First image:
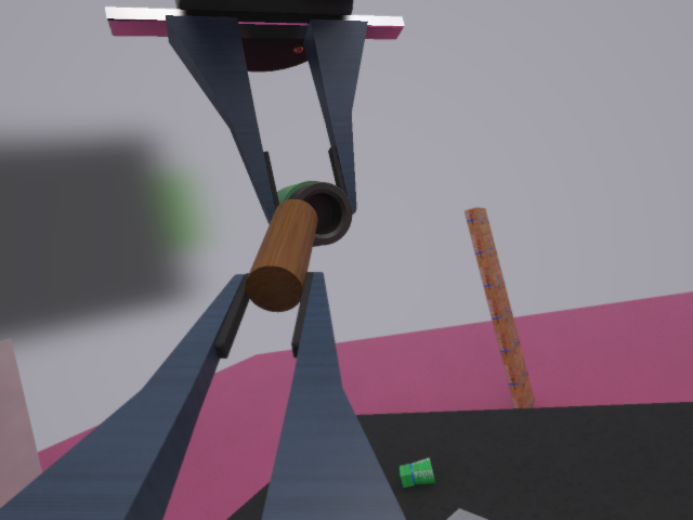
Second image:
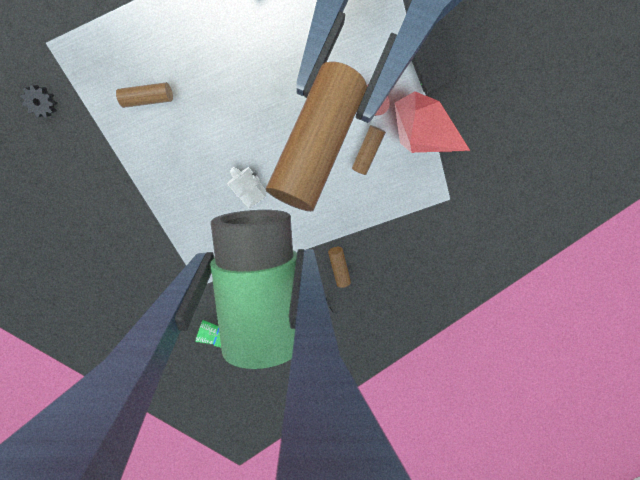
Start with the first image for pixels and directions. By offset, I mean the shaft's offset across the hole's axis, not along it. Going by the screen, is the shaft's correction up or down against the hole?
The correction is up on the screen.
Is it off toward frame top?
No
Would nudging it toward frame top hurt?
No
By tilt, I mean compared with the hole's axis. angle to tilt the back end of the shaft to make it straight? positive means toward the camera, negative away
-23°
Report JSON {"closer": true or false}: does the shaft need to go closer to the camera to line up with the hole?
{"closer": false}
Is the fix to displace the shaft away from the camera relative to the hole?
Yes
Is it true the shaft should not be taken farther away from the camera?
No
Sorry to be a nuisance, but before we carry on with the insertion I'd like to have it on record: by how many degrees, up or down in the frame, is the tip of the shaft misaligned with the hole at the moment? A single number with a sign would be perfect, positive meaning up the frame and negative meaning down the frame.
+27°
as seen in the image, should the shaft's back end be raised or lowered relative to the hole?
it should be raised.
